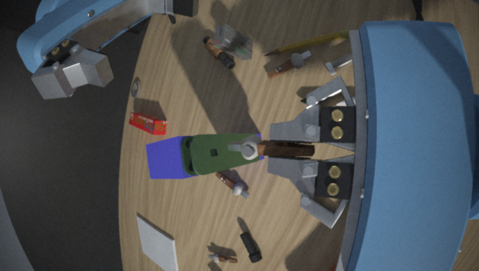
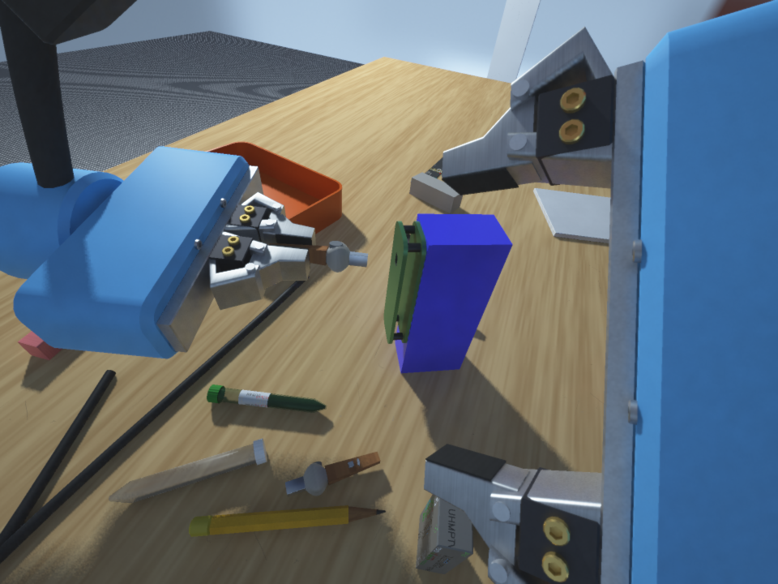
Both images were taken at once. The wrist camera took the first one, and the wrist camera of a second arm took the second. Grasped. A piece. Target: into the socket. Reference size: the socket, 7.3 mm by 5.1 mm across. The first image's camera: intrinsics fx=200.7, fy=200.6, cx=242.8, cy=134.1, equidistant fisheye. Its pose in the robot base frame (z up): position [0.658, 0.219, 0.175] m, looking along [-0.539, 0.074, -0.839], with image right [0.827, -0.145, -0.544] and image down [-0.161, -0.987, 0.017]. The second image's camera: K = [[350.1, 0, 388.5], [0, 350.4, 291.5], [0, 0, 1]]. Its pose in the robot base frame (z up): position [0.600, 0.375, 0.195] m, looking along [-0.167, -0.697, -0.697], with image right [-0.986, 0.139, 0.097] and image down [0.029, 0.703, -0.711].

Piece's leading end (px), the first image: [230, 145]
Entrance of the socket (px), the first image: [214, 152]
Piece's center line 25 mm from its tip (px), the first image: [264, 147]
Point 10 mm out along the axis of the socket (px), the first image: [224, 150]
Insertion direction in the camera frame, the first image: [-0.83, 0.16, 0.54]
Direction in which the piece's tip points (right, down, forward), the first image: [-0.83, -0.02, 0.55]
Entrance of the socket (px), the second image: [396, 259]
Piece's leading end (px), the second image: [367, 260]
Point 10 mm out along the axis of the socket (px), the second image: [379, 259]
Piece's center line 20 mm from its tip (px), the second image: [331, 256]
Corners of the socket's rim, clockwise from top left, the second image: [396, 251], [397, 257], [396, 267], [394, 261]
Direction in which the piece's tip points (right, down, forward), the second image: [0.99, 0.11, 0.04]
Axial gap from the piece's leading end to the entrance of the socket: 17 mm
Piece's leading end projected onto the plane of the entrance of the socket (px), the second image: [397, 259]
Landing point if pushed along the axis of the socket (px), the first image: [211, 148]

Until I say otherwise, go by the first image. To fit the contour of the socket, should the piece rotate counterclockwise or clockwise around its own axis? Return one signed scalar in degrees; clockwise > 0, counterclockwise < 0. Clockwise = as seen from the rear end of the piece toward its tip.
15

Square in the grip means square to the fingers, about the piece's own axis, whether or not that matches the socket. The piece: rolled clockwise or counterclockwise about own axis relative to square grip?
Counterclockwise

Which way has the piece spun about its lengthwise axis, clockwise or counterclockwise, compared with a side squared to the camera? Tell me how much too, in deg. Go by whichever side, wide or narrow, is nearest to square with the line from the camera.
Unclear from this view: probably between 8° counterclockwise and 47° counterclockwise. I'd look again from closer, or from another side.

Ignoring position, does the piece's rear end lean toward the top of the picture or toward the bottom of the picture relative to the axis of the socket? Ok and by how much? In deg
11° down

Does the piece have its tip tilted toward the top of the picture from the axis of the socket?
Yes

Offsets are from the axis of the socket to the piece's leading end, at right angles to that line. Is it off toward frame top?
Yes

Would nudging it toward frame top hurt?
Yes

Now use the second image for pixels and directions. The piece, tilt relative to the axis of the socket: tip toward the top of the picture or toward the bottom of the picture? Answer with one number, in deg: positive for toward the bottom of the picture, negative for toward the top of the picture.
7

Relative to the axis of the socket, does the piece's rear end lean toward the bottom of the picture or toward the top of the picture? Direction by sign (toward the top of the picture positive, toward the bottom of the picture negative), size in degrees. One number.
7

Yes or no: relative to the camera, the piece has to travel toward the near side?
No

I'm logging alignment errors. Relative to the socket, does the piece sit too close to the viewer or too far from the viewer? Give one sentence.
It sits too close to the viewer.
